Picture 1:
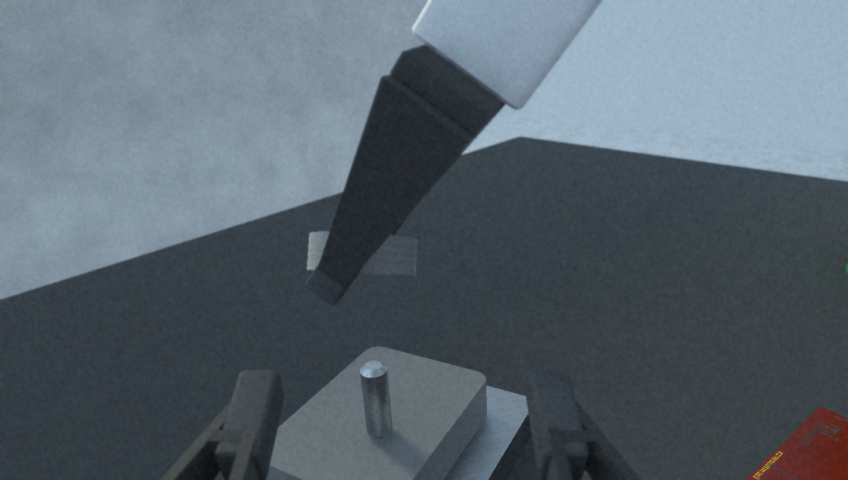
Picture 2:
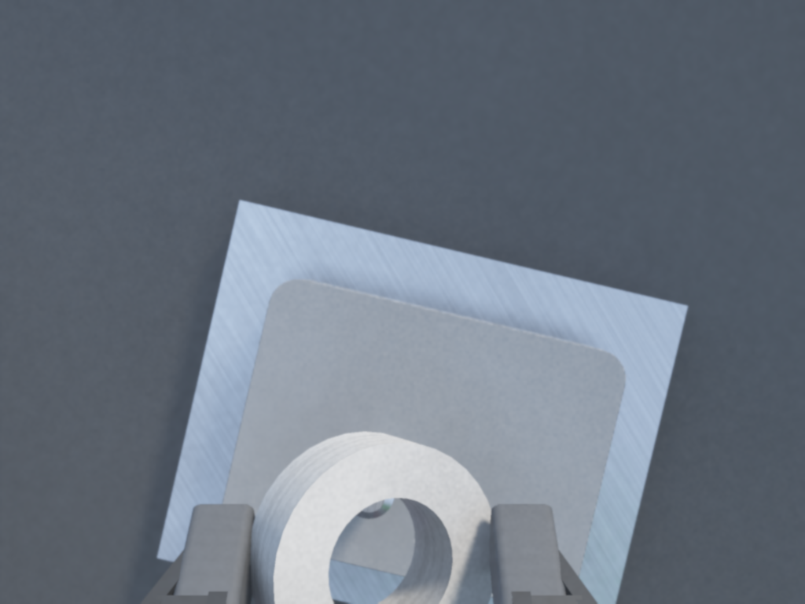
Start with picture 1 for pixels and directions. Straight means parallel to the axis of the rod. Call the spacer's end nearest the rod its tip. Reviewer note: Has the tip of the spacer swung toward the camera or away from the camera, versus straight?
The tip has swung 25° toward the camera.
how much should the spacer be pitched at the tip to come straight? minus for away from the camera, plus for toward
-25°
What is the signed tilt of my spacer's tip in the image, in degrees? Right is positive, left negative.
-9°
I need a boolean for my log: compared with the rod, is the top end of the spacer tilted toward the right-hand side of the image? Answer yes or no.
yes
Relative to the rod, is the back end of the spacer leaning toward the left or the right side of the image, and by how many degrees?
Toward the right side, 9 degrees
